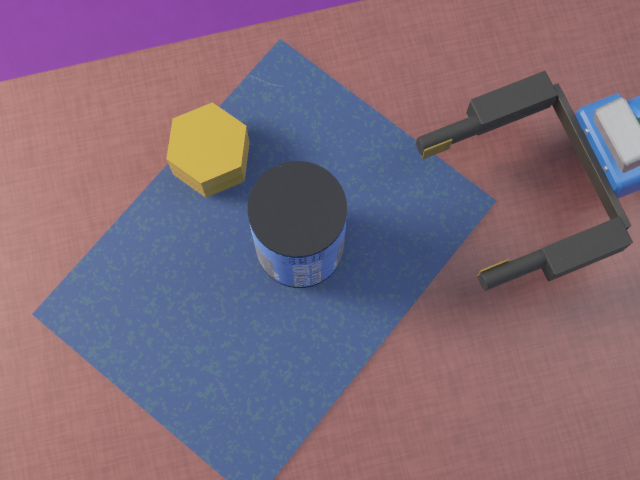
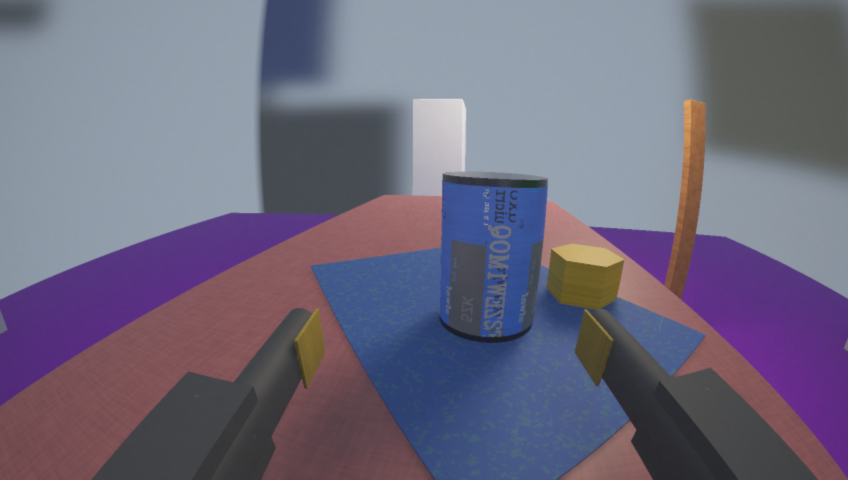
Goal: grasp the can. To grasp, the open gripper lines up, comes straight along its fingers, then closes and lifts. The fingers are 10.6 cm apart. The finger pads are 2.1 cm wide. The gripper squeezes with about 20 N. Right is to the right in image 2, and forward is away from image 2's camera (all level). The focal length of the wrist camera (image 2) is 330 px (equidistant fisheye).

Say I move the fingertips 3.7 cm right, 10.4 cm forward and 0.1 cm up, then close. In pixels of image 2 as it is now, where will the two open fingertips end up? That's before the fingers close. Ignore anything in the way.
(418, 253) and (564, 254)

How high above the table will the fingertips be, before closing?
5.6 cm

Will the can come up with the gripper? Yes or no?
Yes

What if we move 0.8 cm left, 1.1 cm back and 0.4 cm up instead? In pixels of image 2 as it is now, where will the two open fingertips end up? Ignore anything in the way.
(293, 335) and (574, 338)

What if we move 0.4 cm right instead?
(331, 331) and (587, 330)
